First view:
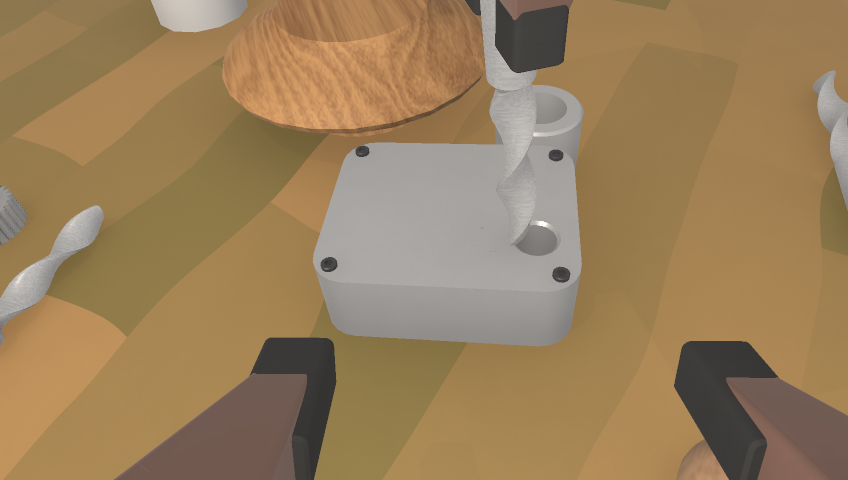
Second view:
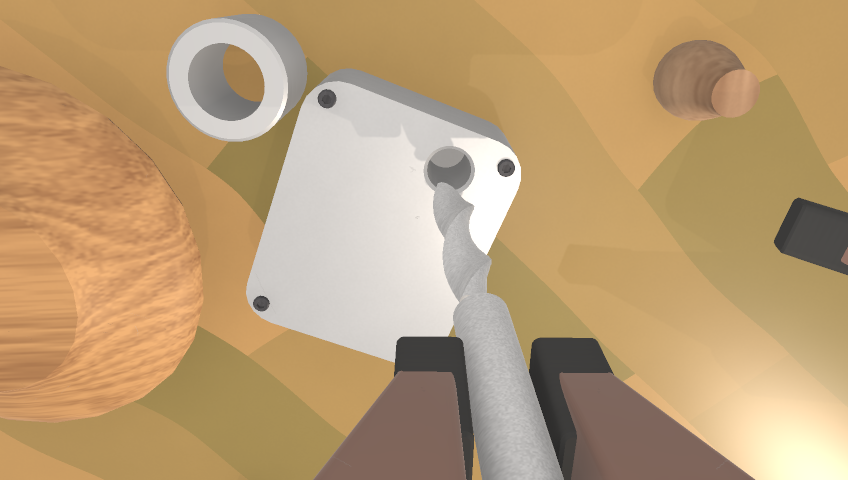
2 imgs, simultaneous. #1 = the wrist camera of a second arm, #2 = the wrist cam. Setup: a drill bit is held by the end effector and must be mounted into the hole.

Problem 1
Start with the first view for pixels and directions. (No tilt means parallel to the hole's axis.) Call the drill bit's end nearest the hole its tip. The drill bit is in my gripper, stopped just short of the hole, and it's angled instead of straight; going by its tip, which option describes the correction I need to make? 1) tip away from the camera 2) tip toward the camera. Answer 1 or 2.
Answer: 2
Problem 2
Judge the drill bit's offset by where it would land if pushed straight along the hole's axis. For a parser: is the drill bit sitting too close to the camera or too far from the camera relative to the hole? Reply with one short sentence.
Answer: It is too close to the camera.
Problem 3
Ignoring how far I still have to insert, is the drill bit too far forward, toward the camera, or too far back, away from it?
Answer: It's too far forward.
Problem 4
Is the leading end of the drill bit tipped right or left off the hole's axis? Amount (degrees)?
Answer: Right, 4 deg
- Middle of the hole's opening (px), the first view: (536, 237)
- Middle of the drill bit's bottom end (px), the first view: (518, 232)
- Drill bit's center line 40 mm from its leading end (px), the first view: (513, 118)
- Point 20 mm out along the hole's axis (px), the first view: (541, 183)
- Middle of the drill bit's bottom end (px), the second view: (450, 196)
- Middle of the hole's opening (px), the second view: (449, 171)
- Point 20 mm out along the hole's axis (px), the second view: (452, 196)
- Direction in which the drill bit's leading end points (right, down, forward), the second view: [-0.07, -0.48, 0.87]
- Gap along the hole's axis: 4 mm
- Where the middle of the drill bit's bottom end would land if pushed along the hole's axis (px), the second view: (449, 191)
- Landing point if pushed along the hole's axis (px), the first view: (517, 242)
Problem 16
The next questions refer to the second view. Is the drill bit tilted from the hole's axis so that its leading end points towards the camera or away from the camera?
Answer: Towards
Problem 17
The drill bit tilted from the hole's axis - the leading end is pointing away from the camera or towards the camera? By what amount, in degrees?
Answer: Towards, 6 deg
